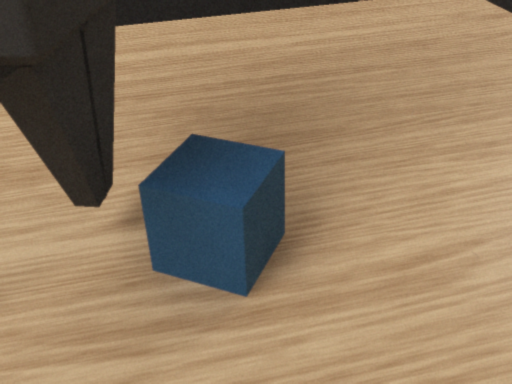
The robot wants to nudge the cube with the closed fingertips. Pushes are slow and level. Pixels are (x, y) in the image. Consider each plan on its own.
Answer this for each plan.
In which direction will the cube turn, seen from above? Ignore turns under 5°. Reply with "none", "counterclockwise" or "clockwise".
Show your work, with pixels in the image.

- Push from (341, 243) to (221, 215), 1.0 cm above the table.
Center of mass: (218, 211)
Looking along the push, its line passes 0.7 cm right of the center of mass.
Pushing on the right turns it counterclockwise.
Answer: counterclockwise

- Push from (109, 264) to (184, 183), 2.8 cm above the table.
Center of mass: (218, 211)
Looking along the push, its line passes 1.1 cm left of the center of mass.
Pushing on the left turns it clockwise.
Answer: clockwise

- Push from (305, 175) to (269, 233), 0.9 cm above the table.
Center of mass: (218, 211)
Looking along the push, its line passes 1.7 cm left of the center of mass.
Pushing on the left turns it clockwise.
Answer: clockwise

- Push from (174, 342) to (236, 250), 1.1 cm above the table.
Center of mass: (218, 211)
Looking along the push, its line passes 1.1 cm right of the center of mass.
Pushing on the right turns it counterclockwise.
Answer: counterclockwise

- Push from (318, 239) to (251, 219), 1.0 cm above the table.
Center of mass: (218, 211)
Looking along the push, its line passes 1.0 cm right of the center of mass.
Pushing on the right turns it counterclockwise.
Answer: counterclockwise

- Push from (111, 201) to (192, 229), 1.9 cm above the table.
Center of mass: (218, 211)
Looking along the push, its line passes 1.4 cm right of the center of mass.
Pushing on the right turns it counterclockwise.
Answer: counterclockwise
